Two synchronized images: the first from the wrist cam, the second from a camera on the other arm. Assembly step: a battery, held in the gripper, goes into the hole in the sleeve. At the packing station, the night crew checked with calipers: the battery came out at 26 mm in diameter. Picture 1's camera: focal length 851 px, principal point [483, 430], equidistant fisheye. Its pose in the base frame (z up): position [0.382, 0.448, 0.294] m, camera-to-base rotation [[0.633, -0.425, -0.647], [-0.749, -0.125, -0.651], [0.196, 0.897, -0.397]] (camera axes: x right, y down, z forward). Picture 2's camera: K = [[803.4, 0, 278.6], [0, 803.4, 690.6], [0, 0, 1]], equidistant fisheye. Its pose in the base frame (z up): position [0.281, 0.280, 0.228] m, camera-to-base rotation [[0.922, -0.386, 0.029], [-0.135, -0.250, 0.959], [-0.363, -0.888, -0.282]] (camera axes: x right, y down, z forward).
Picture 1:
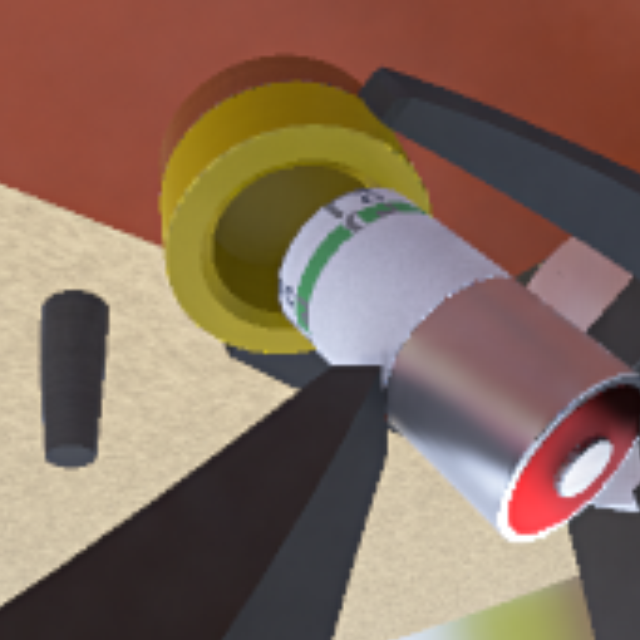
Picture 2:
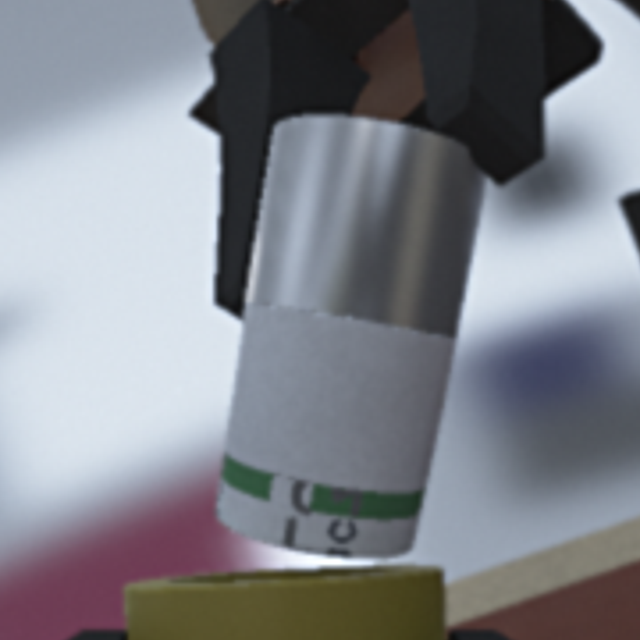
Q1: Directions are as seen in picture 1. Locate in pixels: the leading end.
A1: [351, 262]

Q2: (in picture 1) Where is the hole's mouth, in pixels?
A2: [301, 250]

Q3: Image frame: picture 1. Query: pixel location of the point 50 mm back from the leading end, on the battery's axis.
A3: [579, 463]

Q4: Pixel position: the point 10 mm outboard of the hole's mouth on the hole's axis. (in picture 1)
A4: [313, 286]

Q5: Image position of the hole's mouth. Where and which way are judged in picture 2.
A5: [283, 573]

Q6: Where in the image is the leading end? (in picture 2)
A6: [314, 527]

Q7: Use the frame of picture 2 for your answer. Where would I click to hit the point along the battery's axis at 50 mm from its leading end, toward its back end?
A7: [382, 143]

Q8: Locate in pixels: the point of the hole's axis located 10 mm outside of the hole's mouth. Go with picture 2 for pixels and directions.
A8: [279, 500]

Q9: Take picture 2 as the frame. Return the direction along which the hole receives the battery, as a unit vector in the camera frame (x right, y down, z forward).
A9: [0.06, 0.98, 0.19]

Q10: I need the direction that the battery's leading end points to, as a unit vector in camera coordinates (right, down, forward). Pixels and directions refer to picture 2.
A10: [-0.15, 0.88, 0.46]

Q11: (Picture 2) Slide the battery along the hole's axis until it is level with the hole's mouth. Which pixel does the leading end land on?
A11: [317, 573]

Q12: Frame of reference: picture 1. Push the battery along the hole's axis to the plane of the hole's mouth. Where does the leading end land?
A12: [342, 241]

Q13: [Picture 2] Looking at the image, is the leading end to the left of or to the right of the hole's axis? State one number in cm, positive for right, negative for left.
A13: 0.45

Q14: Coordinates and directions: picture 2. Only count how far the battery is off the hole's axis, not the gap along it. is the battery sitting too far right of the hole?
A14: yes

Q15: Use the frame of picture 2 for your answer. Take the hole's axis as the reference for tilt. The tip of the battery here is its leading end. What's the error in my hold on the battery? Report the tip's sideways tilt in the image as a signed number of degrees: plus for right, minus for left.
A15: -13°

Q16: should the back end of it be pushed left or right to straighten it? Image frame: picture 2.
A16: left

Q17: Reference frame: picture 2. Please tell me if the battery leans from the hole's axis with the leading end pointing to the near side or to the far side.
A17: Far side

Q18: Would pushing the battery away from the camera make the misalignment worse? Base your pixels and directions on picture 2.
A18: No
